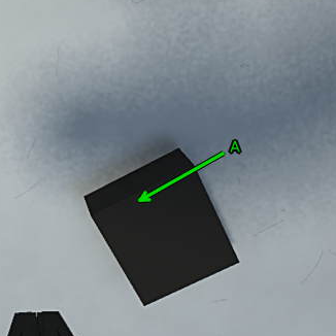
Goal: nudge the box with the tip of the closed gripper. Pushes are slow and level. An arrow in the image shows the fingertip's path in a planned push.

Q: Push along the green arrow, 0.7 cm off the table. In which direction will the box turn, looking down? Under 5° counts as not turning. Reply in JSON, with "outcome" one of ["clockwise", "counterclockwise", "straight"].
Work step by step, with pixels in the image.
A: The push goes from [222, 153] to [140, 200].
In the image, it goes mostly left.
The center of mass is at [161, 229]. Projected to the push's height, it's at [158, 224].
The push's line passes above the center of mass.
Pushing left, above the center of mass, turns it counterclockwise.
Answer: {"outcome": "counterclockwise"}
